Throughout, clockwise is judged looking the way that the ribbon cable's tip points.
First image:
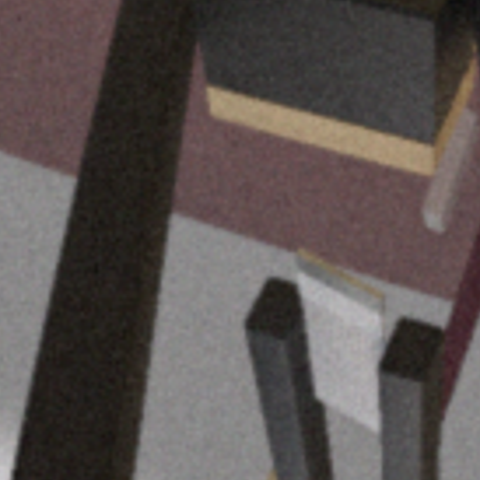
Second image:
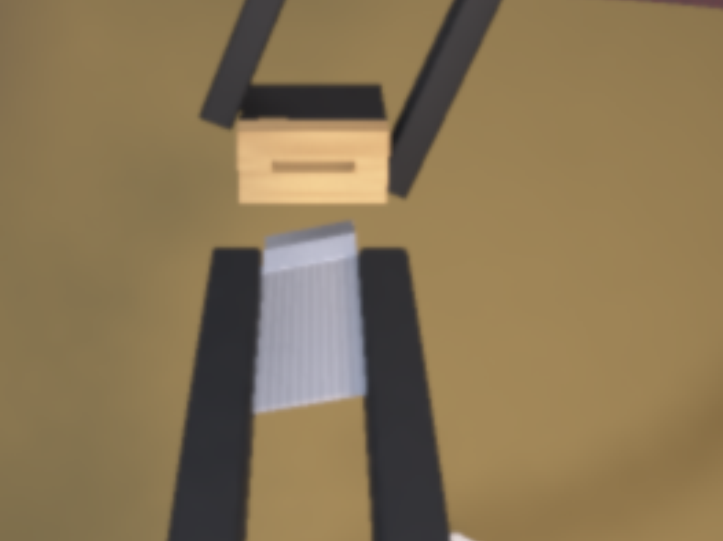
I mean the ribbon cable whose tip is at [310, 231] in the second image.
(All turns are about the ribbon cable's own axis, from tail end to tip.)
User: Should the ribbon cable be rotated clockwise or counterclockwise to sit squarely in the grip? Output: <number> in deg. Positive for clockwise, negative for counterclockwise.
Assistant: 13
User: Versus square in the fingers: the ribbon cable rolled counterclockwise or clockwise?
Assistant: Counterclockwise
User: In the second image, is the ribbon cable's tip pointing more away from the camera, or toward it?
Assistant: Away
